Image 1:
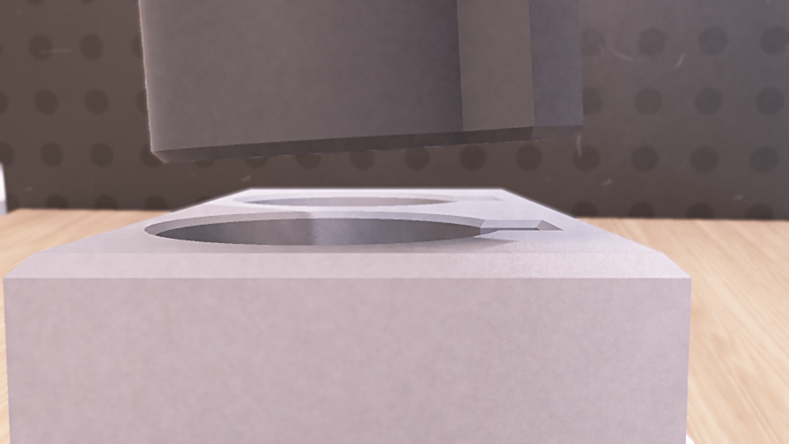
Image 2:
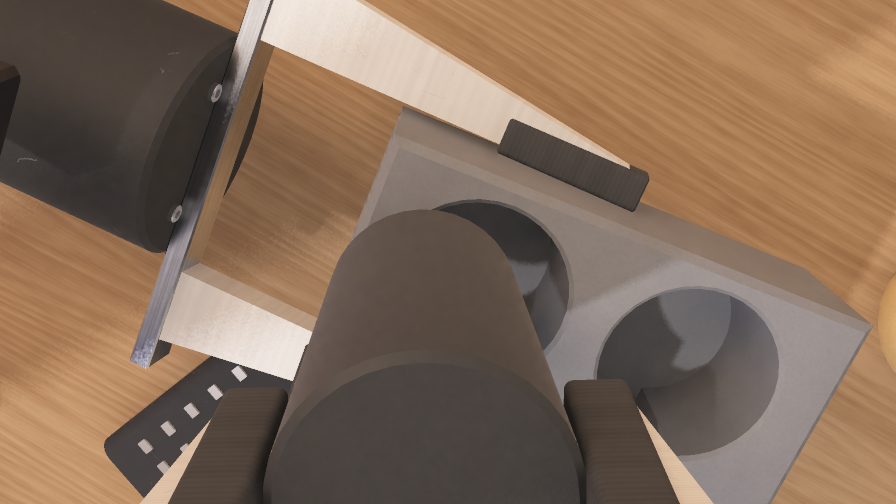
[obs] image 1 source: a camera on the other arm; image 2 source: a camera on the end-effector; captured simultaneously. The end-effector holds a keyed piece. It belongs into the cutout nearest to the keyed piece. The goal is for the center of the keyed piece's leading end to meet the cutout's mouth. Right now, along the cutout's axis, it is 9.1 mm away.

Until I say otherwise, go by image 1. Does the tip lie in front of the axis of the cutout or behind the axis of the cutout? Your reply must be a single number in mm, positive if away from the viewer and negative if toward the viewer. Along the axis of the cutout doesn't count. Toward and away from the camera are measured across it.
-11.6
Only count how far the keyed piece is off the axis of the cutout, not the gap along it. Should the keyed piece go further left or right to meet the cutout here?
left
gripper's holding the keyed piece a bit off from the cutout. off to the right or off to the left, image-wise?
to the right
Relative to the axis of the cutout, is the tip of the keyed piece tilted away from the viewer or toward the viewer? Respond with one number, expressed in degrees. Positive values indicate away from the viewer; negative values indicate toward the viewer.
-1
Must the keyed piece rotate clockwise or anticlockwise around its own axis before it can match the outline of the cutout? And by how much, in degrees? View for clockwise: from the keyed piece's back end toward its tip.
Anticlockwise, 36°
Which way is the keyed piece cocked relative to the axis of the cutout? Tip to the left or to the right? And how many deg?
Right, 3°
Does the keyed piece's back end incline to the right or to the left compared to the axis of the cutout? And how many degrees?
Left, 3°
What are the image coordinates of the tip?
(340, 152)
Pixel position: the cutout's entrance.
(326, 224)
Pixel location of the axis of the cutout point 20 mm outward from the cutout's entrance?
(325, 64)
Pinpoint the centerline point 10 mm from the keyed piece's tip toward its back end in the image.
(334, 61)
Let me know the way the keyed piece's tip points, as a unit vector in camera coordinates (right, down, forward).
[0.06, 0.99, 0.09]
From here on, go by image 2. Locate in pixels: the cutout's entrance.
(475, 294)
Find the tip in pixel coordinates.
(423, 300)
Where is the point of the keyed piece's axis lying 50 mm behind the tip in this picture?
(424, 389)
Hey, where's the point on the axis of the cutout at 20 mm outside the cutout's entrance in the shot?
(478, 327)
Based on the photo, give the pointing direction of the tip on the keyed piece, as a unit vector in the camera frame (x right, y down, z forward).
[-0.03, -0.24, 0.97]
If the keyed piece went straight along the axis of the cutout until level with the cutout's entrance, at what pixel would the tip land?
(424, 286)
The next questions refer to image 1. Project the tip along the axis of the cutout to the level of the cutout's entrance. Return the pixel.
(340, 234)
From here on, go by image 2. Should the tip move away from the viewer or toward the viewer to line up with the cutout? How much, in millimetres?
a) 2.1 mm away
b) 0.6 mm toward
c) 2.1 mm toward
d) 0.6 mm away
a
